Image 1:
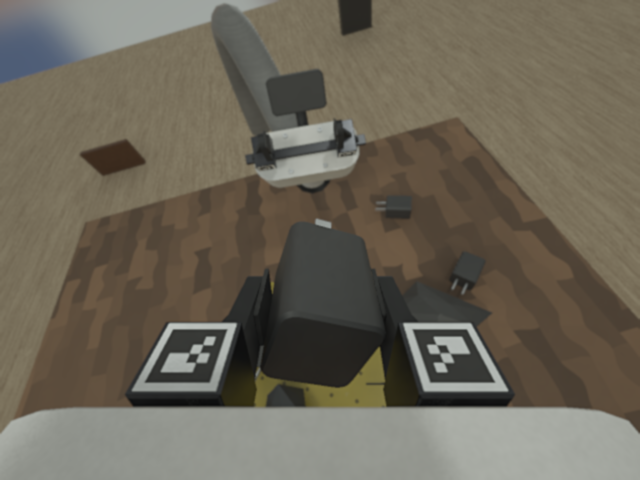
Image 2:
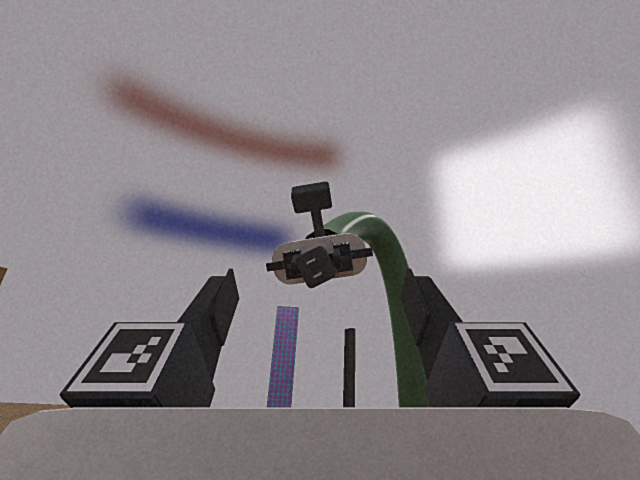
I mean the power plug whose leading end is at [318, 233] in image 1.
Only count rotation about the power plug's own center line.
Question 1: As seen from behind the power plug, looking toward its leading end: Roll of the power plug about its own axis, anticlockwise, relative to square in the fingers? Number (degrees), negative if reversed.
-18.1
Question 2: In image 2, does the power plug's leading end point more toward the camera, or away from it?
toward
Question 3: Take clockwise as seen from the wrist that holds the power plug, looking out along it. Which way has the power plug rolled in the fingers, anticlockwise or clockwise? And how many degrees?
18.1° clockwise
